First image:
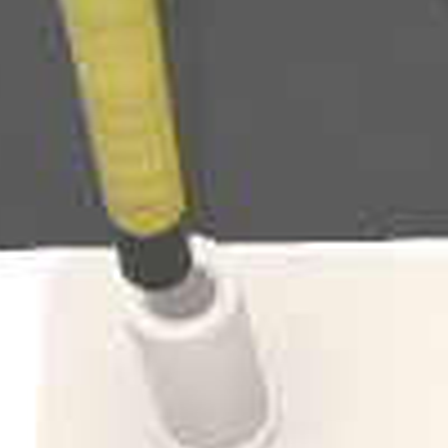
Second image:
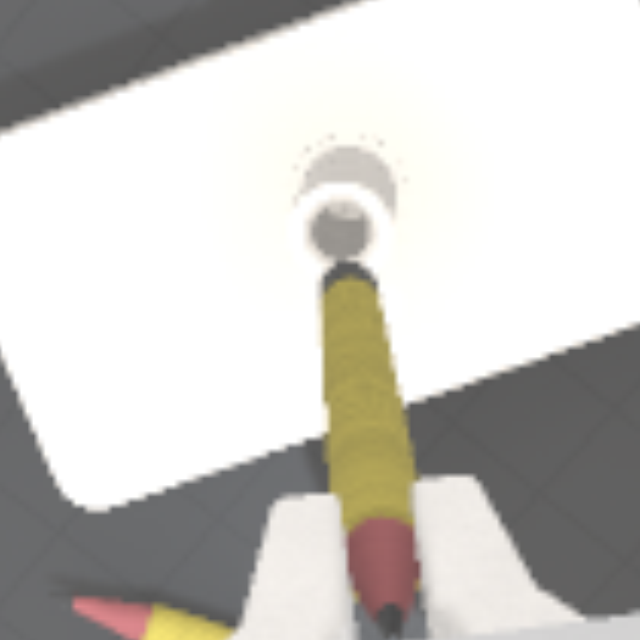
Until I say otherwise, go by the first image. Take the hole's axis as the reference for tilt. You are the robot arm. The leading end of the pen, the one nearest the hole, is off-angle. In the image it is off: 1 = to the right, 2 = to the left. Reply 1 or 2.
2
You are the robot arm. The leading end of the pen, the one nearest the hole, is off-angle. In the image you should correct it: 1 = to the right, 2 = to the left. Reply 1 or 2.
1
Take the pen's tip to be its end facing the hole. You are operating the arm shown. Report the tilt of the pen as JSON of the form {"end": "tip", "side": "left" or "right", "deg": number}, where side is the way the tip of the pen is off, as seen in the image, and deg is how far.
{"end": "tip", "side": "left", "deg": 4}
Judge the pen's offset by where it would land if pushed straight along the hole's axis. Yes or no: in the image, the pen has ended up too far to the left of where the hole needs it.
Yes
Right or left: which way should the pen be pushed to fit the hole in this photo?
It should be pushed to the right.
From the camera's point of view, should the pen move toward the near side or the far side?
Toward the far side.
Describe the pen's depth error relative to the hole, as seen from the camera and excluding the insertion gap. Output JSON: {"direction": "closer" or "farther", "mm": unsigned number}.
{"direction": "closer", "mm": 5}
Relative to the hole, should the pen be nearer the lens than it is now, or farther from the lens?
Farther
